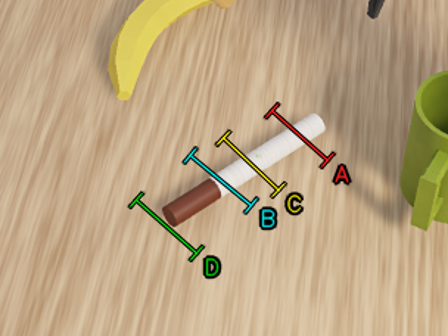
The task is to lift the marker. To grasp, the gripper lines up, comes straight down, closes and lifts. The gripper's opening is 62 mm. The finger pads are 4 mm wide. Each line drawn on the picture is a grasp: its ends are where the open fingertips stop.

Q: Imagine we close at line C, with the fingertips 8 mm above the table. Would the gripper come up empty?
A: No
